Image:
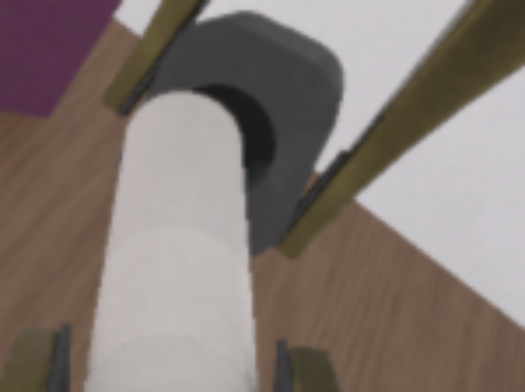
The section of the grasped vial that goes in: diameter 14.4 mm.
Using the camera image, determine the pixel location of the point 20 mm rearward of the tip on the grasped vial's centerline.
(178, 226)
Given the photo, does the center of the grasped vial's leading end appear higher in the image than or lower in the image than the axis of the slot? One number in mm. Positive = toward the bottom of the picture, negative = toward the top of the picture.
-2
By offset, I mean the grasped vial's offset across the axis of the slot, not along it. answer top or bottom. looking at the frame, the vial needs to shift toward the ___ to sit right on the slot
bottom
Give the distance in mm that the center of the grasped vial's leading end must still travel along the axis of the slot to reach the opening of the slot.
Hard to tell from nearly end-on: roughly 4 to 20 mm. A look from the side would settle it.
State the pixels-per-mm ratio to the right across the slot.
7.2
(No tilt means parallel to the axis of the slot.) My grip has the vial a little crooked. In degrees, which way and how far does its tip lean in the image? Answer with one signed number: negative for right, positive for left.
8°
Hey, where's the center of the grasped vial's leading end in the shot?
(182, 142)
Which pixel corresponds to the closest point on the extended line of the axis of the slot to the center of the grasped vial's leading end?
(203, 158)
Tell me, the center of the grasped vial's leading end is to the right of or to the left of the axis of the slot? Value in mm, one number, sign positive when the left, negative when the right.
+3
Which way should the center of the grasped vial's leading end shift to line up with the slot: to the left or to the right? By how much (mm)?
3 mm right
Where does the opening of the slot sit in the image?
(217, 142)
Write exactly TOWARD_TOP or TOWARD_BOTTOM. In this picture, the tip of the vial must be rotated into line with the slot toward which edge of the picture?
TOWARD_BOTTOM
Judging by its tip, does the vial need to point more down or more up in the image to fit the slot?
down
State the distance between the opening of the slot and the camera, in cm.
14.7 cm
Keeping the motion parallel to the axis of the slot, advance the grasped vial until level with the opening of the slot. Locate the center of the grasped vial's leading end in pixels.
(199, 127)
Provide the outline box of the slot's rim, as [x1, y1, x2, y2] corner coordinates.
[161, 84, 275, 199]
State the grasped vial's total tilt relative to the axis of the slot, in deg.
20
